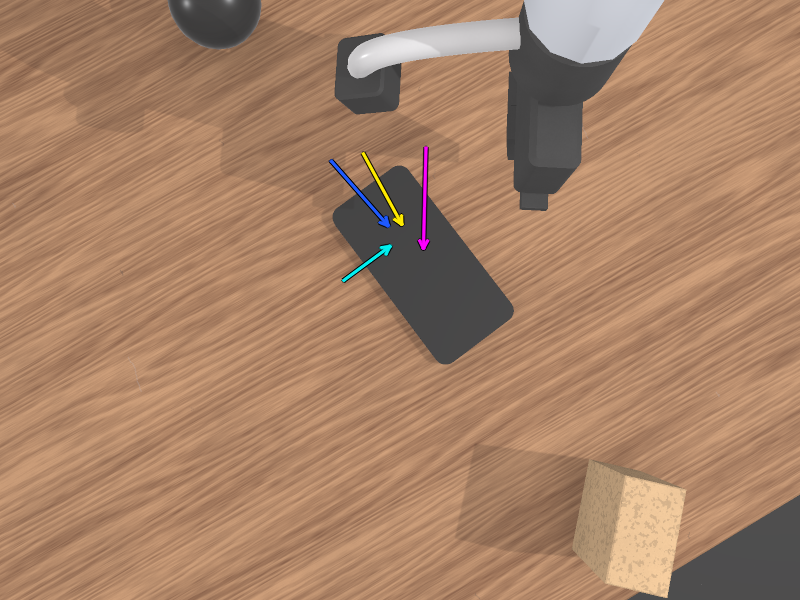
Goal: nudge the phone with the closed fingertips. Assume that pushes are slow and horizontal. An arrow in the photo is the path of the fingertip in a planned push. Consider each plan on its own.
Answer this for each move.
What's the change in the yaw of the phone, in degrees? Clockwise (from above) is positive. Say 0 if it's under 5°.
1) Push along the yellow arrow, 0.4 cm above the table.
0
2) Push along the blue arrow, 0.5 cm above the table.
0
